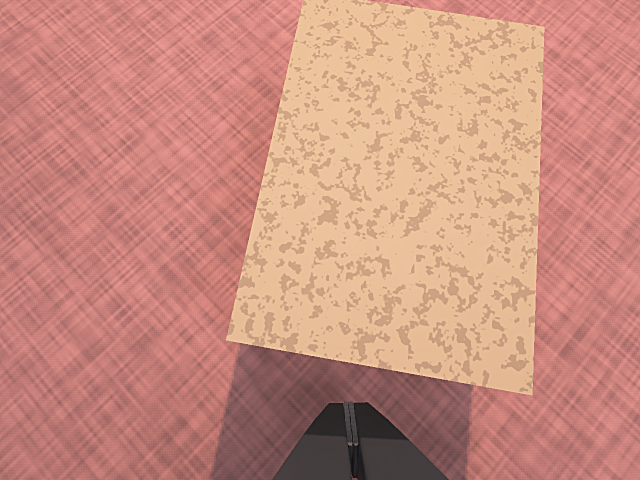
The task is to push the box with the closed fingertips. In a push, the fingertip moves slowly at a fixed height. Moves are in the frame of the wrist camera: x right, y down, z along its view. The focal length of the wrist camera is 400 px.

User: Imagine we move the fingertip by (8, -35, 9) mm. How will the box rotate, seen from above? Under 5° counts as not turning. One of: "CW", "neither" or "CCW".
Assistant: neither
